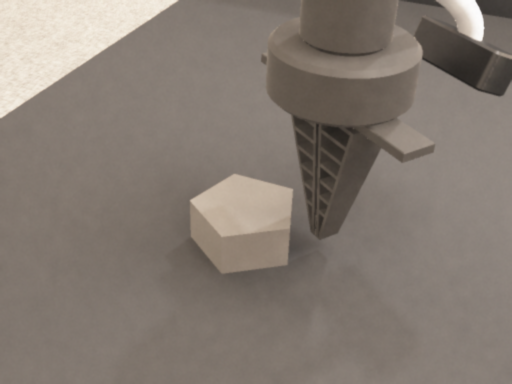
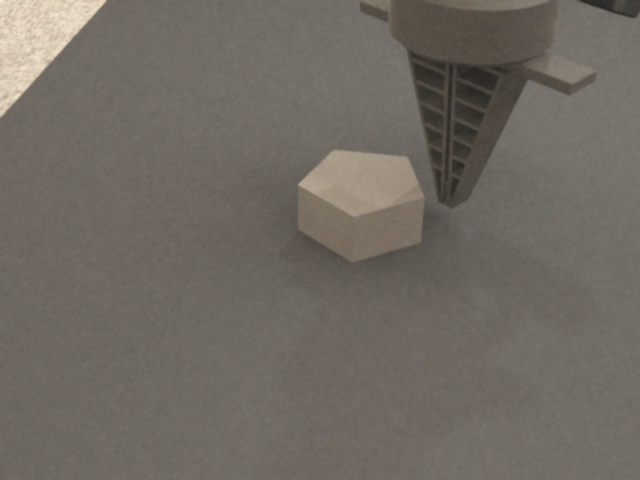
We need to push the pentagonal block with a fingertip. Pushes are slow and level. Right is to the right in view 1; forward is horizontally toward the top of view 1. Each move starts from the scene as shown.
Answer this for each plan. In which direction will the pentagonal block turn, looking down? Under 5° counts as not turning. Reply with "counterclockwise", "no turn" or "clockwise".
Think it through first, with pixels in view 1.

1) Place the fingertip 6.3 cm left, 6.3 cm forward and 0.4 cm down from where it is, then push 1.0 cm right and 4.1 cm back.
Center of mass: (245, 222)
Path: (227, 179) to (240, 214)
The line of the push goes through the center of mass.
That leaves almost no lever to turn it.
Answer: no turn

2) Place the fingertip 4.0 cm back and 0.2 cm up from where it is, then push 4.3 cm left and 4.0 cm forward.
Center of mass: (245, 222)
Path: (330, 273) to (256, 228)
The line of the push goes through the center of mass.
That leaves almost no lever to turn it.
Answer: no turn
